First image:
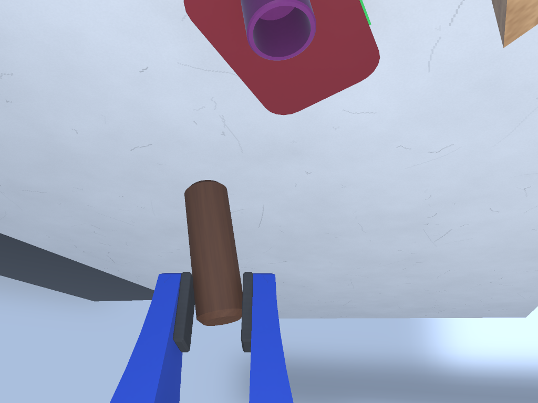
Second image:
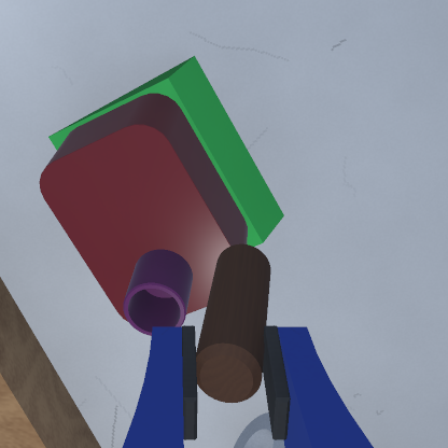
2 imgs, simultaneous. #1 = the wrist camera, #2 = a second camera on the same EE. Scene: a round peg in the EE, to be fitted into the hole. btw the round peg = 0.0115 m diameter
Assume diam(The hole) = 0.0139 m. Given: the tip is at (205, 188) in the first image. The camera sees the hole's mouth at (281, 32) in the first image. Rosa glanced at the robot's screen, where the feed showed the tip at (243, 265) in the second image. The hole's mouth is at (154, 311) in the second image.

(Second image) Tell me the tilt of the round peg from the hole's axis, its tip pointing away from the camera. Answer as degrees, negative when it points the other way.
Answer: 3
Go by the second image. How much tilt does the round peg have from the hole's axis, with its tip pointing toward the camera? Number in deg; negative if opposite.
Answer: -3
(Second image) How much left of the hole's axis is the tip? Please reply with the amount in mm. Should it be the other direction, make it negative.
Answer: -18.8
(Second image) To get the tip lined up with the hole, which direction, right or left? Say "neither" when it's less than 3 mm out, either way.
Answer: Left
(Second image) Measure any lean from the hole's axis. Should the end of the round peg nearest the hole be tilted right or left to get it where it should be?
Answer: left
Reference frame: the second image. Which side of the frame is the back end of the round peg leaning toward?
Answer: Left
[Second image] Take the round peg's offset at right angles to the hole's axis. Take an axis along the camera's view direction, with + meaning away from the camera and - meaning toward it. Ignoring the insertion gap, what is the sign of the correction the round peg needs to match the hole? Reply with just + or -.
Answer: +
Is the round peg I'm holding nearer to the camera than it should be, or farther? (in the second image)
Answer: It's nearer than it should be.
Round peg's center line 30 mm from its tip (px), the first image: (218, 296)
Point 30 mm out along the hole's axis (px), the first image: (305, 129)
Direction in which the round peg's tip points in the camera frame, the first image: [-0.17, -0.88, 0.44]
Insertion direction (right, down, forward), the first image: [-0.14, -0.85, 0.50]
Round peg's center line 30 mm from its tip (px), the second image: (229, 356)
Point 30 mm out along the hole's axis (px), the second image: (131, 398)
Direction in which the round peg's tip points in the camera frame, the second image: [0.18, -0.25, 0.95]
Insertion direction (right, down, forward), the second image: [0.14, -0.31, 0.94]
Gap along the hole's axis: 21.3 mm
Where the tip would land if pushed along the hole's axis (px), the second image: (247, 214)
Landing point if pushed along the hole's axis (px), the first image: (201, 128)
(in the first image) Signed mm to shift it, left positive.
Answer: -24.7 mm
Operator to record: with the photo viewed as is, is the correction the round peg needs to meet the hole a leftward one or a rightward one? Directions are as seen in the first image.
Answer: Rightward
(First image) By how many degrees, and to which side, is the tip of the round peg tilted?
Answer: 2° to the left
